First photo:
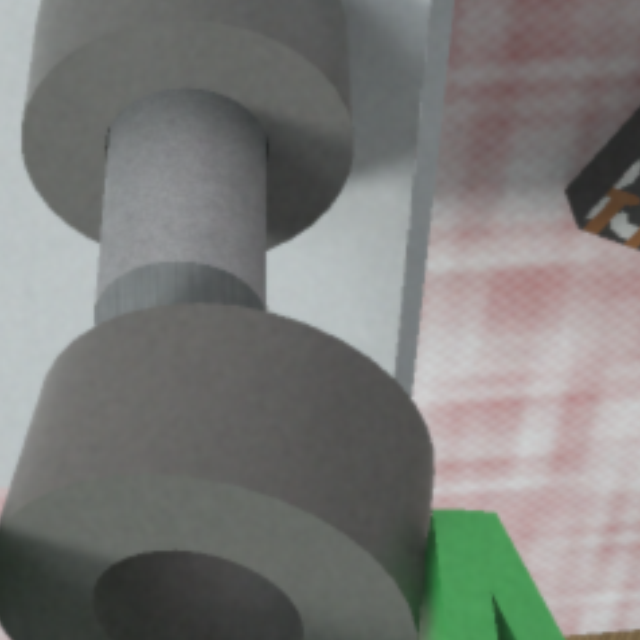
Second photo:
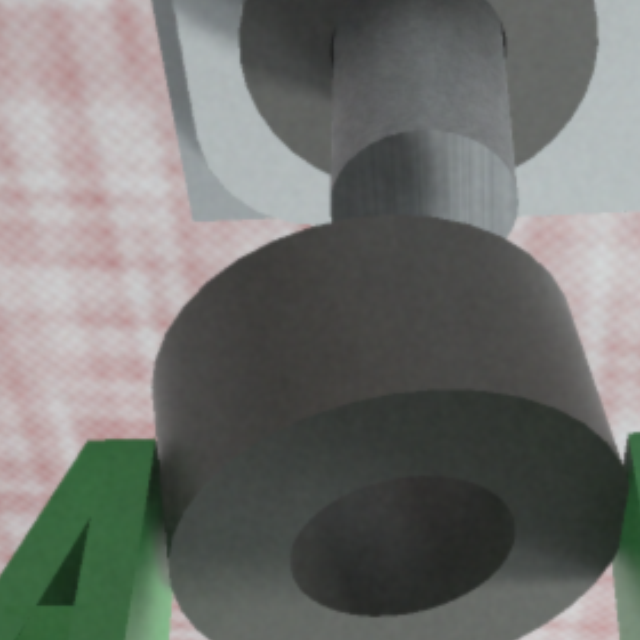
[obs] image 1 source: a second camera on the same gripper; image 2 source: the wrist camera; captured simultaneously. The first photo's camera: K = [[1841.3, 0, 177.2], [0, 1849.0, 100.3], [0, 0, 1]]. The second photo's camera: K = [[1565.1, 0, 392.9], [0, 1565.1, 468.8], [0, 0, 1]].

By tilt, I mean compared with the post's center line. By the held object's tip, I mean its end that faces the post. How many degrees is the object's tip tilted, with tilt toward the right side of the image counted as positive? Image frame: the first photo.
9°
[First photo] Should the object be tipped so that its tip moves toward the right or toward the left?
Its tip should move toward the left.
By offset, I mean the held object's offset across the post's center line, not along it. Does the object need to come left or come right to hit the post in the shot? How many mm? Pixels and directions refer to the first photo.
Left, 3.5 mm
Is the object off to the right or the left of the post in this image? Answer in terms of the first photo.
The right
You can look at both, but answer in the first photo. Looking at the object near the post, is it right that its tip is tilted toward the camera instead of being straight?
No
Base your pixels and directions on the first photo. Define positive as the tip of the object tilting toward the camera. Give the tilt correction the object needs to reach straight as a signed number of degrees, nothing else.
2
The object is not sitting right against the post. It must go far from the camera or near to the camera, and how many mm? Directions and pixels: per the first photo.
Far from the camera, by 2.4 mm.
